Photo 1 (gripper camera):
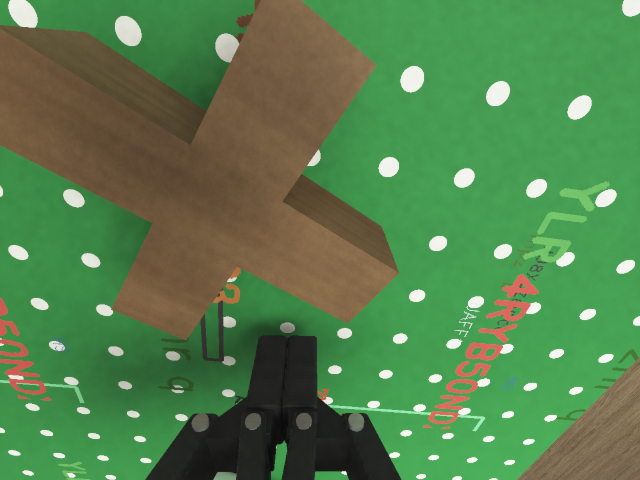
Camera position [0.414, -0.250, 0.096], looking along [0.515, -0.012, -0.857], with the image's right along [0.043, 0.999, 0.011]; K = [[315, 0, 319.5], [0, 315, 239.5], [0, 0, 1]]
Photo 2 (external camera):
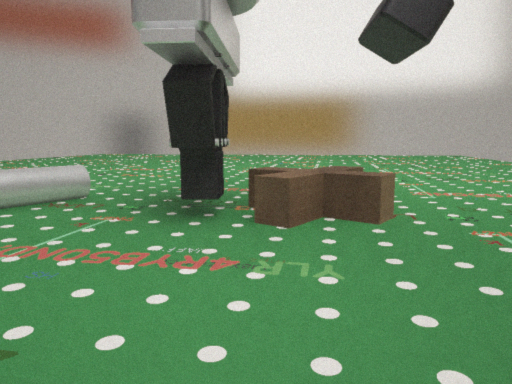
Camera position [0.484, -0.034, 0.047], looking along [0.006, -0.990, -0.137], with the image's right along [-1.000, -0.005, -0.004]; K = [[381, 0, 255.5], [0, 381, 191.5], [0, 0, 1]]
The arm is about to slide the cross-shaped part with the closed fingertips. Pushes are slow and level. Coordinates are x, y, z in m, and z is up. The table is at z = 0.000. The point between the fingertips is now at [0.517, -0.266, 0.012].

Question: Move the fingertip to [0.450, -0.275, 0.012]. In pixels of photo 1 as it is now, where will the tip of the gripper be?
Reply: [234, 199]

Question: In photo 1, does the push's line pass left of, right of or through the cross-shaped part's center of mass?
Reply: Through it

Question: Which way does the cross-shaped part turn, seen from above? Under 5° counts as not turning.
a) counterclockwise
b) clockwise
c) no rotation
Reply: c

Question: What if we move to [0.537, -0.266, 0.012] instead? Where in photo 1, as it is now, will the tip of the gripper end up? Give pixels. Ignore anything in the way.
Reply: [293, 384]

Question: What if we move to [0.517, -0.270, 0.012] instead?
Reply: [279, 355]
